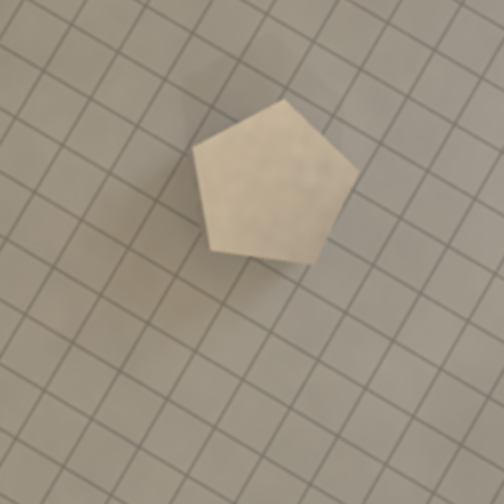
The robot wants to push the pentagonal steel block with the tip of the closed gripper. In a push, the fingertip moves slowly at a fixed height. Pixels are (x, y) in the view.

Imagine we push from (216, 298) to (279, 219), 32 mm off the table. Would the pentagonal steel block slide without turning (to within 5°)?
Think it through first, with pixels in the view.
In the view, it goes mostly up.
The center of mass is at (266, 188). Projected to the push's height, it's at (270, 186).
The push's line passes right of the center of mass.
Pushing up, right of the center of mass, turns it counterclockwise.
Answer: No.
